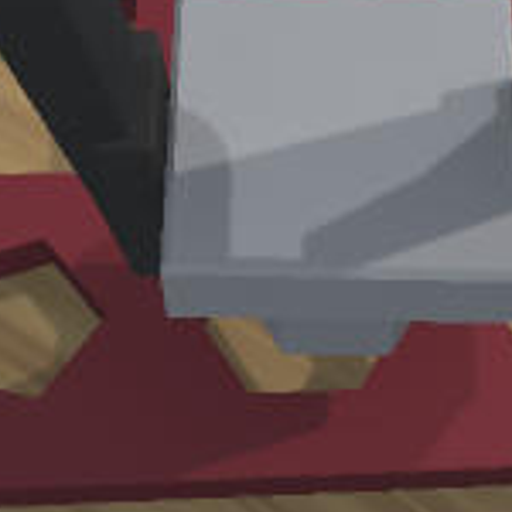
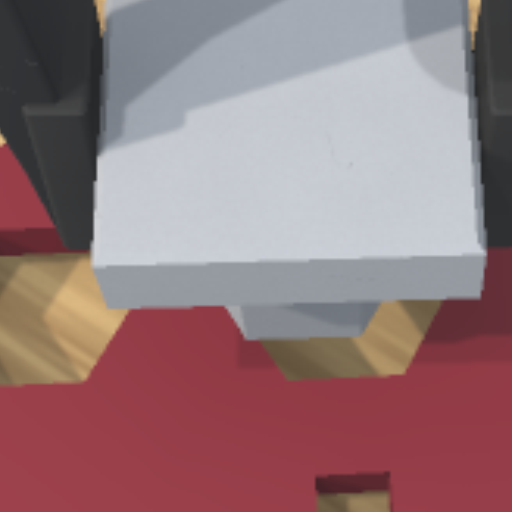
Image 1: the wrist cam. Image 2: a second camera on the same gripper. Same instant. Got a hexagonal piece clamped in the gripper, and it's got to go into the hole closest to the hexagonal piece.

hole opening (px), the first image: (301, 307)
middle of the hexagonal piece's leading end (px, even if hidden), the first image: (335, 277)
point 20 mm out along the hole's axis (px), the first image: (299, 240)
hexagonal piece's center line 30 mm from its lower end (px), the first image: (344, 161)
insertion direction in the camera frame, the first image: [-0.06, 0.39, 0.92]
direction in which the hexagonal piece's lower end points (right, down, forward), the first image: [-0.09, 0.39, 0.91]
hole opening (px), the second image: (339, 289)
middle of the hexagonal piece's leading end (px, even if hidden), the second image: (303, 255)
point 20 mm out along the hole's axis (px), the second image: (340, 218)
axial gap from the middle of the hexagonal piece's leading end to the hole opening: 9.7 mm
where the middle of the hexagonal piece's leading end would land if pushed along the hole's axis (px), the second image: (304, 288)
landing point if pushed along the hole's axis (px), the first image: (334, 309)
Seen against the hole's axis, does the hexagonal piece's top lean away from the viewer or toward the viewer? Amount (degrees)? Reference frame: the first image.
0°
